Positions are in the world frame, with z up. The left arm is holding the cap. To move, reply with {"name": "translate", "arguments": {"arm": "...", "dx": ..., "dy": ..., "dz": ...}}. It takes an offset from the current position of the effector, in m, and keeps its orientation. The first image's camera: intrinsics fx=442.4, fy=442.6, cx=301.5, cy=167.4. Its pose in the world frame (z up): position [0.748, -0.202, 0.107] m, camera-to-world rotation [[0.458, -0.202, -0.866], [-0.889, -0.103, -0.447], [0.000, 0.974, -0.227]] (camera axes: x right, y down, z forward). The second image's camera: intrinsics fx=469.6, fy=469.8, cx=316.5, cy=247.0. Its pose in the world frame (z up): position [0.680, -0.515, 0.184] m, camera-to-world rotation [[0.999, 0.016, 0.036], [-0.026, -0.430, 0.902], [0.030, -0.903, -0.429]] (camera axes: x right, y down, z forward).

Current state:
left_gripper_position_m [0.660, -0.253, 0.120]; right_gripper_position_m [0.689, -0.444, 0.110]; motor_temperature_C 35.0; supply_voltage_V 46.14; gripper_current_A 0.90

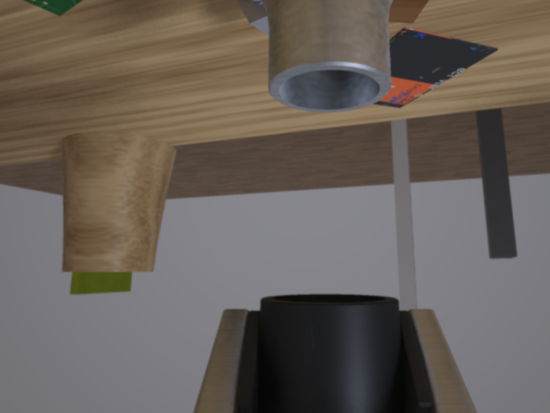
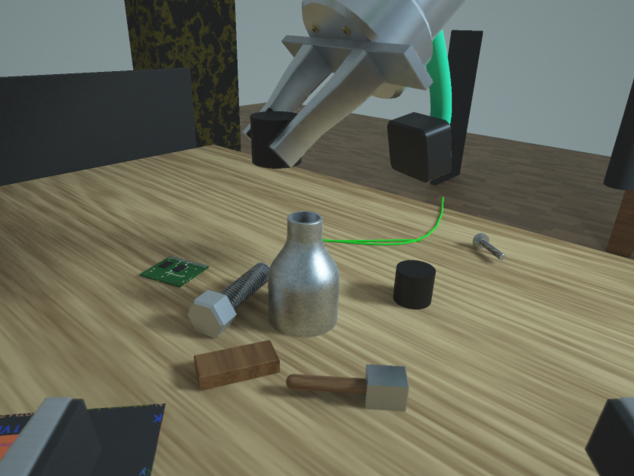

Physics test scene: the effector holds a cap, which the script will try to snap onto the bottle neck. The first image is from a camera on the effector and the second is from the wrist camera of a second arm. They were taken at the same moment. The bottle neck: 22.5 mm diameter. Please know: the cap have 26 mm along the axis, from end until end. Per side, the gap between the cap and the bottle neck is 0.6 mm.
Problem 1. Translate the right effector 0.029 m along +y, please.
{"name": "translate", "arguments": {"arm": "right", "dx": 0.000, "dy": 0.029, "dz": 0.000}}

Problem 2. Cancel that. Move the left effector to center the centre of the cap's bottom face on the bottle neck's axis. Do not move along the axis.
{"name": "translate", "arguments": {"arm": "left", "dx": 0.017, "dy": 0.009, "dz": 0.000}}
